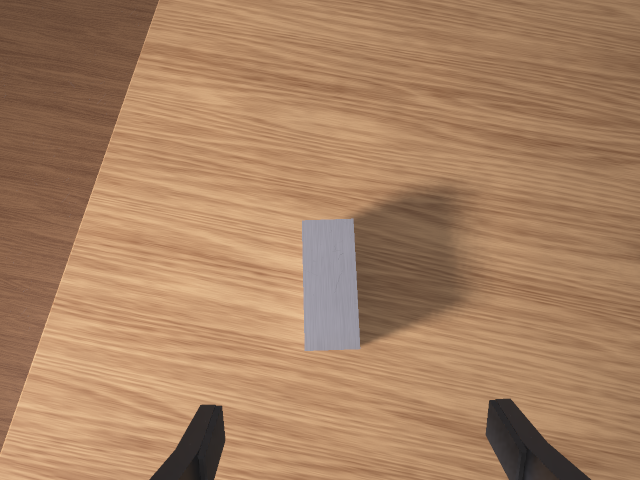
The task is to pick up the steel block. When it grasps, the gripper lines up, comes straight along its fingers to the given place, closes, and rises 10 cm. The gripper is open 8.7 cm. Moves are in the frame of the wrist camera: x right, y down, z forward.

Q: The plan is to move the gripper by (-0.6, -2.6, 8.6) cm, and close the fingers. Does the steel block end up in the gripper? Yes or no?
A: No

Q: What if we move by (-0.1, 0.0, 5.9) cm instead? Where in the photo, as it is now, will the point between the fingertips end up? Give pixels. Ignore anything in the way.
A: (341, 366)

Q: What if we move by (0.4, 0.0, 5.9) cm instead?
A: (353, 366)

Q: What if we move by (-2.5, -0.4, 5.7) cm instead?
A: (291, 359)

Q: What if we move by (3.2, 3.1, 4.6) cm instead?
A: (419, 446)

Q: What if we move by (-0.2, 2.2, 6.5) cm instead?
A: (340, 408)

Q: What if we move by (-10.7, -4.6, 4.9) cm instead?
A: (107, 269)

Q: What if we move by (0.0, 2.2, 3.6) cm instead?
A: (348, 435)
